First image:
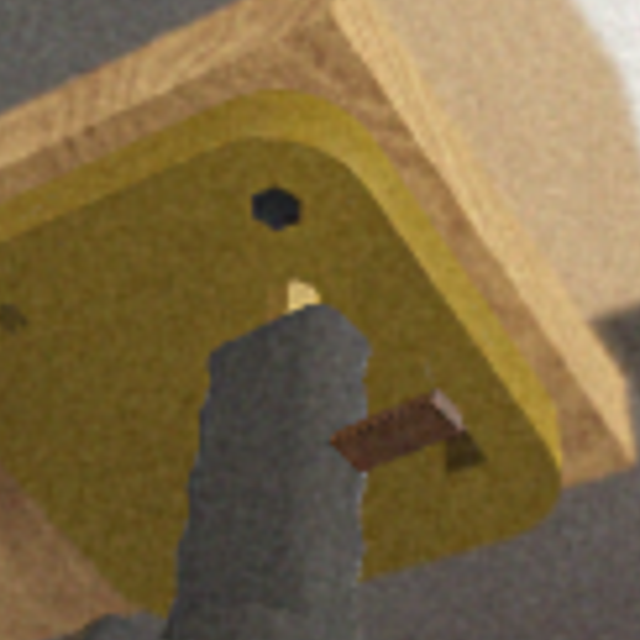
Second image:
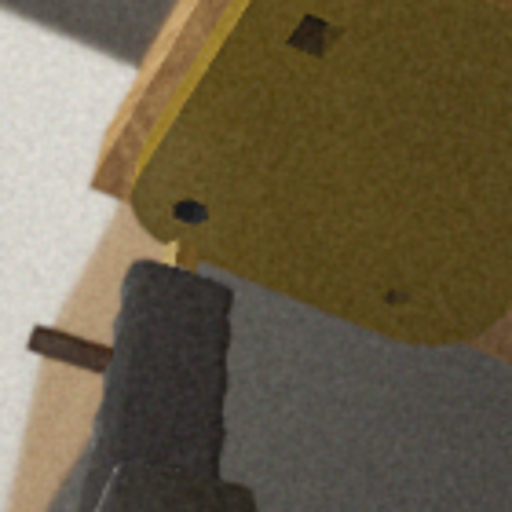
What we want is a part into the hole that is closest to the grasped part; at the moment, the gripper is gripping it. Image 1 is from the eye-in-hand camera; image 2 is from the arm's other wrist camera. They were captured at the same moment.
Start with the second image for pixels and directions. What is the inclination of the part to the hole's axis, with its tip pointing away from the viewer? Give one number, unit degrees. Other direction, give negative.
4
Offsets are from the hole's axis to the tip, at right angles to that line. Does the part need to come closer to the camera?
No.
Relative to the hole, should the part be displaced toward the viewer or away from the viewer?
Away from the viewer
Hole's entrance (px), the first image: (276, 208)
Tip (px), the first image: (294, 298)
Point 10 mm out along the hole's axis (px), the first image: (257, 302)
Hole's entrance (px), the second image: (190, 212)
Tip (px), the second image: (181, 251)
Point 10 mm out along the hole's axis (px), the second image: (179, 286)
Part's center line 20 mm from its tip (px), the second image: (158, 433)
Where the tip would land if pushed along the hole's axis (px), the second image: (190, 195)
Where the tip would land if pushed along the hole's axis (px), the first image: (305, 226)
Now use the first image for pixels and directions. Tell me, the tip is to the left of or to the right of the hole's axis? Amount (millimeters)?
Right, 2 mm
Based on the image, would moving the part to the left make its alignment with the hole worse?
No
